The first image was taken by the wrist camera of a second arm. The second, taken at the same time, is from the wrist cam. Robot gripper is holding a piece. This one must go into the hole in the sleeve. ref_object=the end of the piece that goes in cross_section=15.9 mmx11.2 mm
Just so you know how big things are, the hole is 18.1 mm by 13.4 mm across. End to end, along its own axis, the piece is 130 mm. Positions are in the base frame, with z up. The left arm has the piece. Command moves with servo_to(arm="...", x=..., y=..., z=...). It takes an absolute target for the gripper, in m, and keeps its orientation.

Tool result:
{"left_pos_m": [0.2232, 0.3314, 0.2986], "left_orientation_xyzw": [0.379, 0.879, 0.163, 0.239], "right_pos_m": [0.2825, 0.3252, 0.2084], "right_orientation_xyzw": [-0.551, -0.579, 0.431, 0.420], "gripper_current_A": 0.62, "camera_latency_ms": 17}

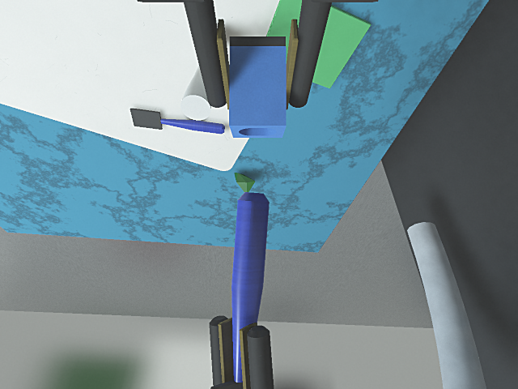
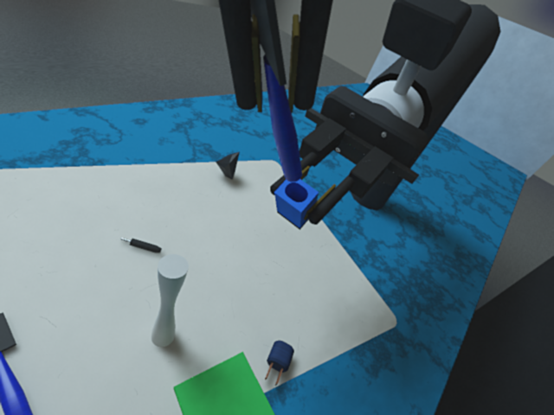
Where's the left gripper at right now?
[0.2232, 0.3314, 0.2986]
